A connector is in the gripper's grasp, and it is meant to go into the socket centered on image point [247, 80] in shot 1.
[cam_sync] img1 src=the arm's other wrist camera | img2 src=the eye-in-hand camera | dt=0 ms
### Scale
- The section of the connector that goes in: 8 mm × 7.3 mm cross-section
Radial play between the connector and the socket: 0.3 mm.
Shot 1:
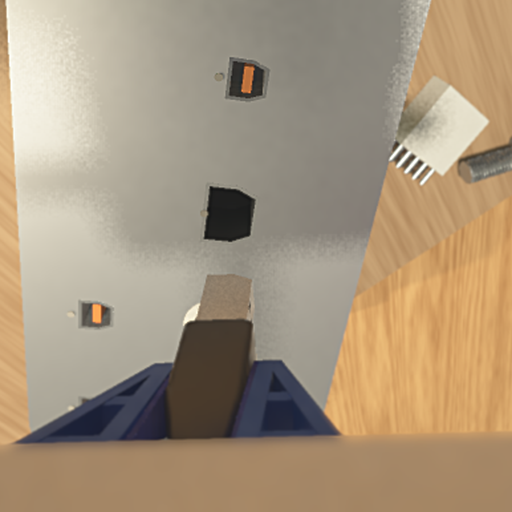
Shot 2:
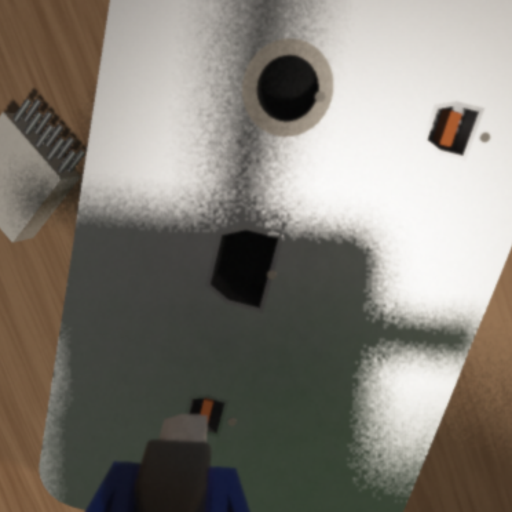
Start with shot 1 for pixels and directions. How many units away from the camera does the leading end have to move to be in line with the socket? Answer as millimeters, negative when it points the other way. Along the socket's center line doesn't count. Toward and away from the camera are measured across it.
-20.2

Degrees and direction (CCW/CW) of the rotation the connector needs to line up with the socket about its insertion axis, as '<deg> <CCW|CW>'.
11.6 CW

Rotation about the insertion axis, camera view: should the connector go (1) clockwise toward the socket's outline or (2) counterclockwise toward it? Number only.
1

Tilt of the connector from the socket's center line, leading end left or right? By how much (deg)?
Right, 4.2°

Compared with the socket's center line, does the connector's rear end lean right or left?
Left
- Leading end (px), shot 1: (231, 292)
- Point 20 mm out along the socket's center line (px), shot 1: (245, 112)
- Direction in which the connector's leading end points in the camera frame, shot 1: [0.00, -0.42, 0.91]
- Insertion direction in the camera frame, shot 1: [-0.08, -0.43, 0.90]
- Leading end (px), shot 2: (185, 434)
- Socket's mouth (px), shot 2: (205, 414)
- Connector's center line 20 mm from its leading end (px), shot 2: (173, 496)
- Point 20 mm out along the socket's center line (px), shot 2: (192, 452)
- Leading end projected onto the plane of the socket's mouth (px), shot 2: (220, 337)
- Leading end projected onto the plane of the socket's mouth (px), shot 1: (241, 157)
